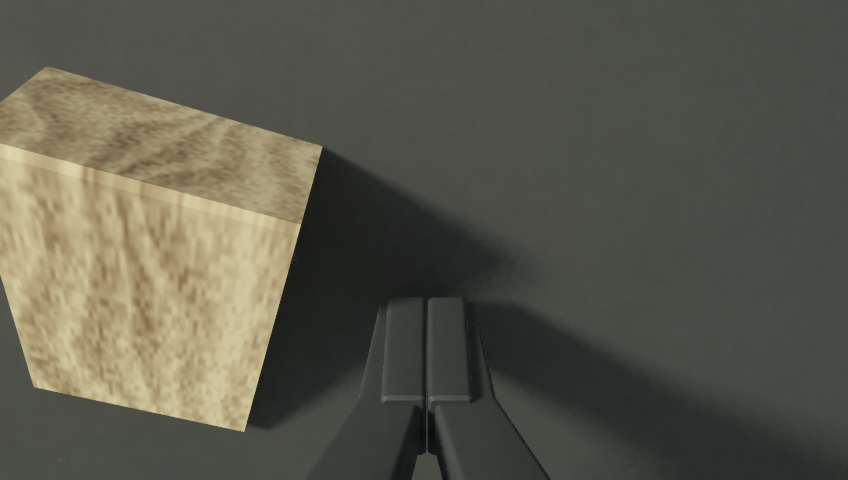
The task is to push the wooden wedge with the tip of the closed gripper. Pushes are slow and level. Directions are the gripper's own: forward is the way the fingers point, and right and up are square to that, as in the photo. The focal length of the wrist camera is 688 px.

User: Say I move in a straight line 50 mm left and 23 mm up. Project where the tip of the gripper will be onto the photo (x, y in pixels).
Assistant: [119, 217]

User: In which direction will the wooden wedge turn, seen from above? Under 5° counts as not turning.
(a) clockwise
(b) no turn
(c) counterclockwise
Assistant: c
